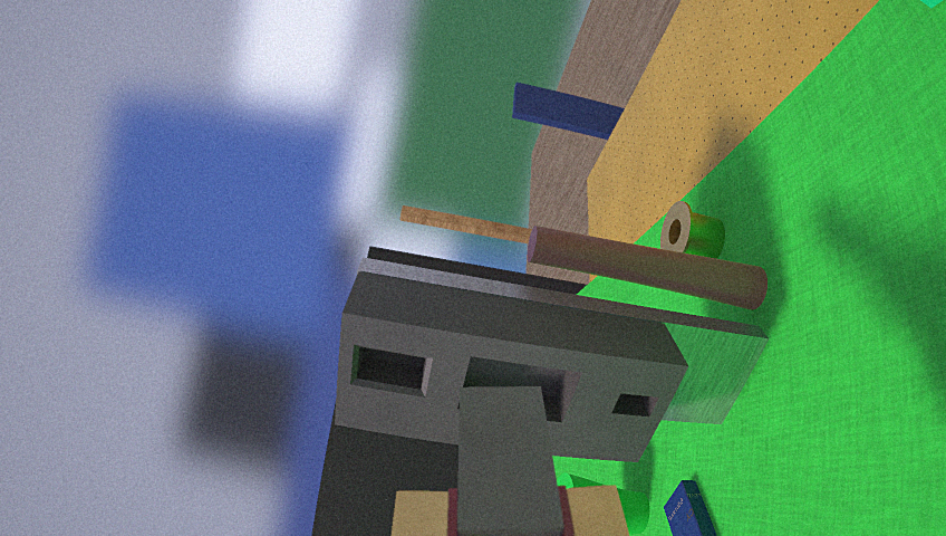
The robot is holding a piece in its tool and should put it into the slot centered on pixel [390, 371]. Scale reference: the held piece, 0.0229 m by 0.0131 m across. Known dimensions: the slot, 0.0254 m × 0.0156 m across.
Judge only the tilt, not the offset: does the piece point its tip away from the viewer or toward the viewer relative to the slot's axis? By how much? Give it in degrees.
0°
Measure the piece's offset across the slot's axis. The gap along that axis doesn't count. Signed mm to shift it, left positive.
36.4 mm
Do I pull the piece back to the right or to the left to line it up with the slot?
left
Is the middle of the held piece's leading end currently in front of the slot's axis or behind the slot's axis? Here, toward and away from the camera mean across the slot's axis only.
in front
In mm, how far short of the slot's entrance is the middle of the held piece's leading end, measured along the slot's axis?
38.5 mm
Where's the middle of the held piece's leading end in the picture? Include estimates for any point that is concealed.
(499, 402)
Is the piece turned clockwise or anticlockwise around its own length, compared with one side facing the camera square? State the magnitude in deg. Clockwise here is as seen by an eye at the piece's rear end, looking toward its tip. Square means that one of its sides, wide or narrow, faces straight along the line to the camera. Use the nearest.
clockwise, 5°
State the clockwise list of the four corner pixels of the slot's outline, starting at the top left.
(358, 349), (426, 361), (420, 392), (355, 381)
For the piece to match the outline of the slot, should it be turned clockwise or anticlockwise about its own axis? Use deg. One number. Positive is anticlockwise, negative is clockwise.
-12
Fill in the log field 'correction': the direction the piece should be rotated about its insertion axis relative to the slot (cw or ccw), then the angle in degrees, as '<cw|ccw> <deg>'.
cw 12
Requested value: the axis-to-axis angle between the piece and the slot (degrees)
0°
